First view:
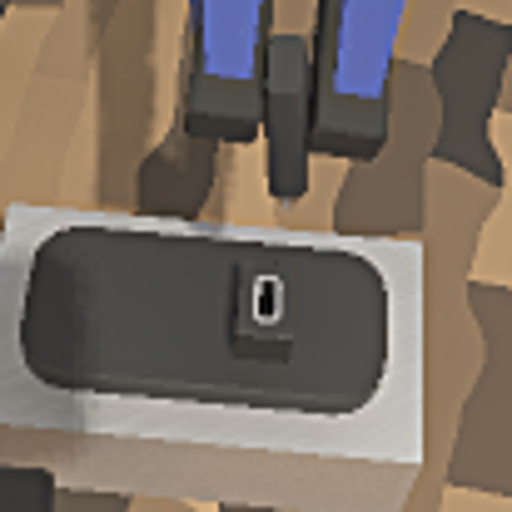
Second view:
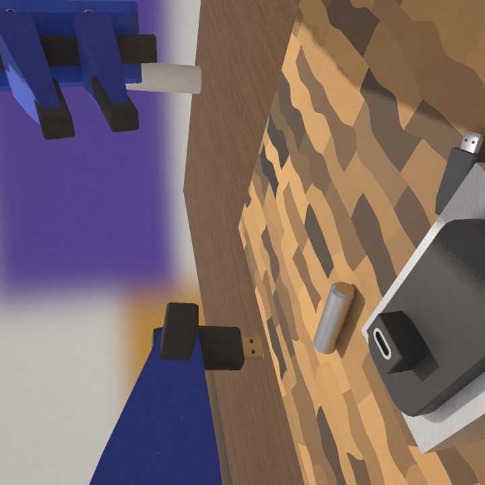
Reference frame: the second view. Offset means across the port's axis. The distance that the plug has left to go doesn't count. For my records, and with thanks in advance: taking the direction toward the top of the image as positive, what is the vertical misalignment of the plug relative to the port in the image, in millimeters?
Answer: +3.6 mm
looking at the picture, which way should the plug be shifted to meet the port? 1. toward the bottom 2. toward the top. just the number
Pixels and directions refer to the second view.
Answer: 1
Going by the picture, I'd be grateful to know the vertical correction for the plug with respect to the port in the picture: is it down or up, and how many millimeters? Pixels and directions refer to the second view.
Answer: Down, 3.6 mm
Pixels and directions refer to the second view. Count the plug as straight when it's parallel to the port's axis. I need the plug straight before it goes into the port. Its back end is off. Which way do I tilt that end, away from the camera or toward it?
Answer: Away from the camera.
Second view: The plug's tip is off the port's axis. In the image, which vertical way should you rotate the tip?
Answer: Up
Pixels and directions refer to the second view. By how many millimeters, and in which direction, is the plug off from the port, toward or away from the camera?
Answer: 2.2 mm away from the camera
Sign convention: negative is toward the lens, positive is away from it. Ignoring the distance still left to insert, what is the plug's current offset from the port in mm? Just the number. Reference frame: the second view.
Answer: 2.2
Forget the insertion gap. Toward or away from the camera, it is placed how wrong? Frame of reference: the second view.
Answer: Too far away from the camera
